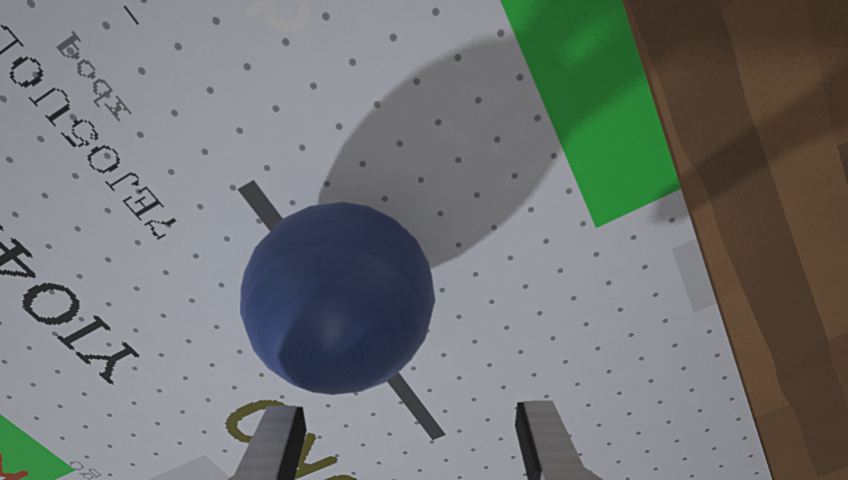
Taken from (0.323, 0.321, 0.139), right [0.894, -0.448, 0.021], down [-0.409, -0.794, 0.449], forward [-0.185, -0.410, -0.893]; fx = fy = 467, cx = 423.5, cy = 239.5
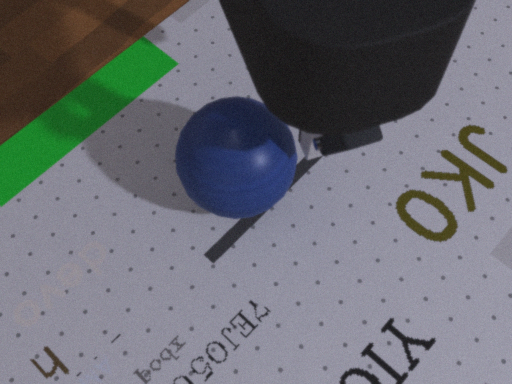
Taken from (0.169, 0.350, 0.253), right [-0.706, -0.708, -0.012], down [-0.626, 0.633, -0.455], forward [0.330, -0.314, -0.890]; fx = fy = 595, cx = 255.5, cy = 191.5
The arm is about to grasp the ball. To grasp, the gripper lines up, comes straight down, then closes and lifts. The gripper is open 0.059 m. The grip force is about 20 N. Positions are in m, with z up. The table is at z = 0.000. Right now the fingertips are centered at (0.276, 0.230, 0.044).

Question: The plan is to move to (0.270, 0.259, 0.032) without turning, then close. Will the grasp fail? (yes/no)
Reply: no

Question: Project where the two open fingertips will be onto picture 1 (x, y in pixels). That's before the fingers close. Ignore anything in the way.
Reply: (239, 322) and (451, 318)
